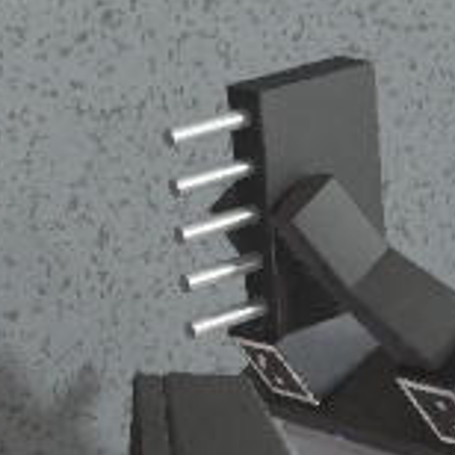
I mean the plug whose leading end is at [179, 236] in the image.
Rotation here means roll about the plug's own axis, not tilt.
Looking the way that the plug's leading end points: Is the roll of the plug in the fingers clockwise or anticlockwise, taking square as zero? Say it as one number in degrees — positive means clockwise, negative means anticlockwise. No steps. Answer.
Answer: -7
